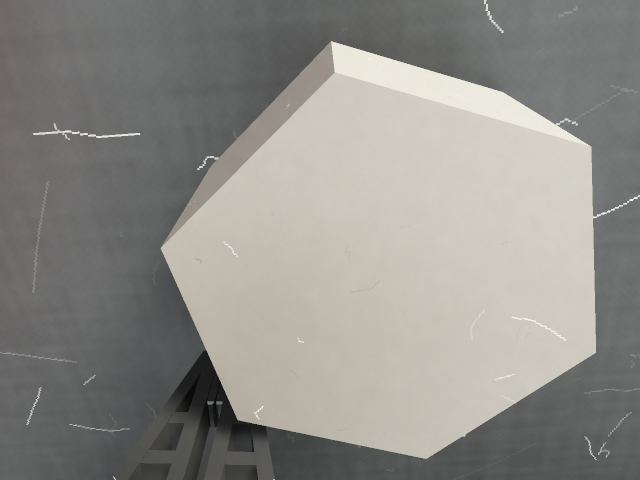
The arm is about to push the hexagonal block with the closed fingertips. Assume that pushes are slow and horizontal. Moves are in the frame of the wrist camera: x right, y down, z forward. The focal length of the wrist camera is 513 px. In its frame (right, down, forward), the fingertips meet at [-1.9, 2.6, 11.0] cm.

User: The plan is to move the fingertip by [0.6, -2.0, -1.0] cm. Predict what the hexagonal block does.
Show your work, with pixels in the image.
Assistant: The push goes from [229, 363] to [251, 271].
In the image, it goes mostly up.
The center of mass is at [377, 246]. Projected to the push's height, it's at [372, 221].
The push's line passes left of the center of mass.
Pushing up, left of the center of mass, turns it clockwise.
Answer: It slides, and turns clockwise by about 10° (seen from above).

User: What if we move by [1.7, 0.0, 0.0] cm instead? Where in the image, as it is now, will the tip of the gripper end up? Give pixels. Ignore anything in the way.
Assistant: [308, 363]

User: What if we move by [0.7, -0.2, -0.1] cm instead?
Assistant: [259, 355]
